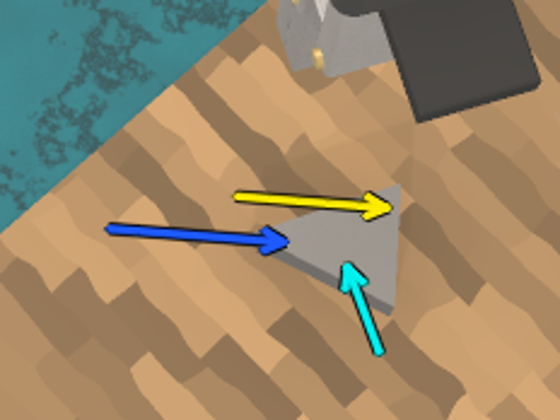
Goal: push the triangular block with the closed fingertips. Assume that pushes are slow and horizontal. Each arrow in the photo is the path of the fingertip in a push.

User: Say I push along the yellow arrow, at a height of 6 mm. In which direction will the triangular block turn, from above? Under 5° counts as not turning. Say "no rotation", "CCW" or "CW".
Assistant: CW
